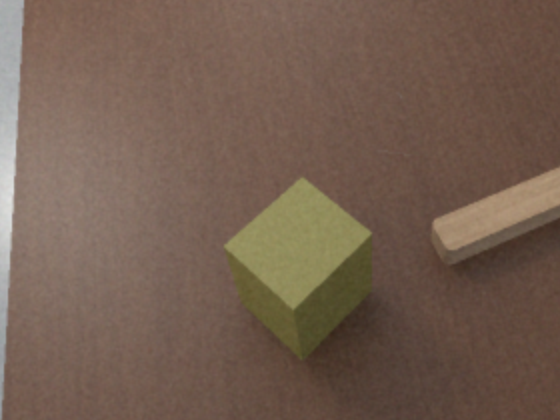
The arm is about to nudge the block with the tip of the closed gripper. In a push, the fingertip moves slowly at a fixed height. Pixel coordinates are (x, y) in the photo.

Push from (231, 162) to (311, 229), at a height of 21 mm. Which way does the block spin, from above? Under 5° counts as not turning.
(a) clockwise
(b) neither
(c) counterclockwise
a
